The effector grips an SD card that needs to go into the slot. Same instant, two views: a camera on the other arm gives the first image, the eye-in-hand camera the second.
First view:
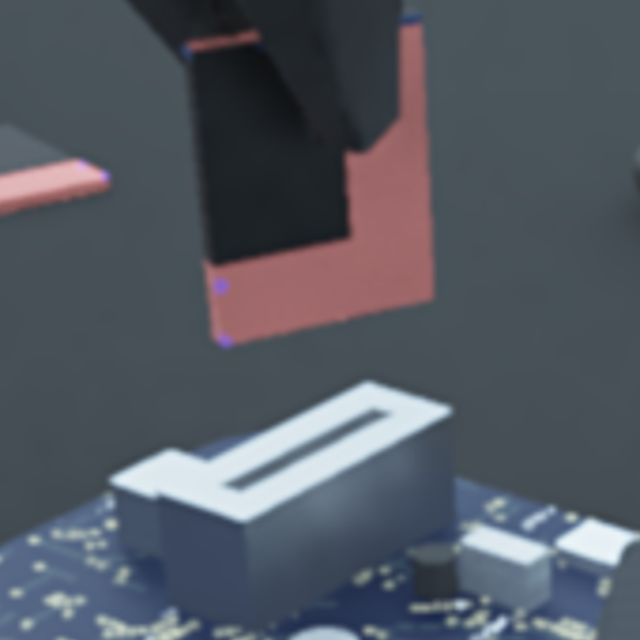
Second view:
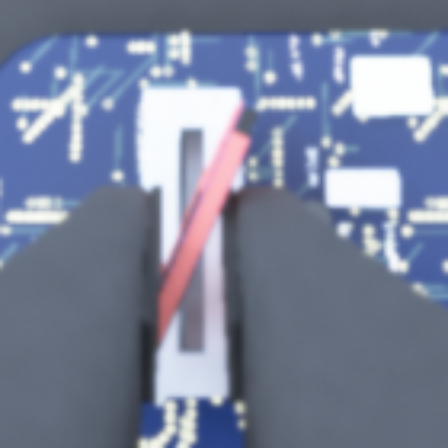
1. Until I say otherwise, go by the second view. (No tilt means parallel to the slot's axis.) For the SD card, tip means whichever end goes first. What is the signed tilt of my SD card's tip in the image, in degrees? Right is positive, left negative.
-4°

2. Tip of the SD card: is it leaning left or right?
Left.

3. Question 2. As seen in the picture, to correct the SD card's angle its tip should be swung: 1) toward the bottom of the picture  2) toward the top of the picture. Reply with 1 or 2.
1

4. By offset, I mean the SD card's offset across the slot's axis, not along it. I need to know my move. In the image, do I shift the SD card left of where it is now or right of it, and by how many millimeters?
Left of it, 1.8 mm

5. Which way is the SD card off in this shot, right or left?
It's off to the right.

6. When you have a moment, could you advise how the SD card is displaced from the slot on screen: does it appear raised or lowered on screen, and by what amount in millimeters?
Raised, 2.2 mm

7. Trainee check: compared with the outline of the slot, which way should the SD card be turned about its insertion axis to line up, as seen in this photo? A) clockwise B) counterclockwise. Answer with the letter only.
B

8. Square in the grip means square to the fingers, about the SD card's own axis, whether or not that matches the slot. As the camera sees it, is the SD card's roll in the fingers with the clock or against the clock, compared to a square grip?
with the clock

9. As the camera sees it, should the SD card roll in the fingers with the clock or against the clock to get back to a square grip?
against the clock
